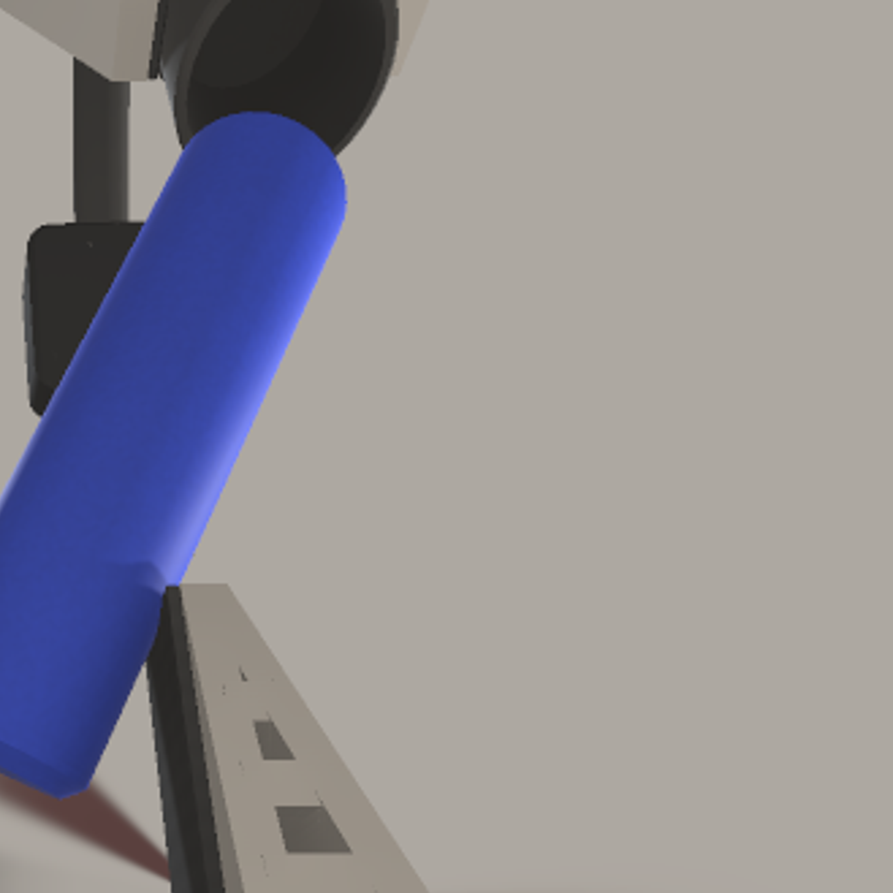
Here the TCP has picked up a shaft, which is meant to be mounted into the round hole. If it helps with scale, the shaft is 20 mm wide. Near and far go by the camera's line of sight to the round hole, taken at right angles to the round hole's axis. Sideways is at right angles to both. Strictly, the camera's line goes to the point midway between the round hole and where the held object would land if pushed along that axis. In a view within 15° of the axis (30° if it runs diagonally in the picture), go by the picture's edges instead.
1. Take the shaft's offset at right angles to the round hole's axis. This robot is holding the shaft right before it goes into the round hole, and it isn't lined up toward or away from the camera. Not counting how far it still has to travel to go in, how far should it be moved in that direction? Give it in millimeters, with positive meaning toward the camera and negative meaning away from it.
+7 mm
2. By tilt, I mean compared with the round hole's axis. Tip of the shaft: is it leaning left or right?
Right.
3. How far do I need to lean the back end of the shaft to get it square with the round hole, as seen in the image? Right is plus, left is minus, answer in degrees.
31°
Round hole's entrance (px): (282, 83)
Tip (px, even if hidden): (260, 191)
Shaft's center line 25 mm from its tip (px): (175, 364)
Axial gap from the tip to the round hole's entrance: 4 mm
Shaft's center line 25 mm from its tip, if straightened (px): (307, 333)
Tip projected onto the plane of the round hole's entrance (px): (254, 170)
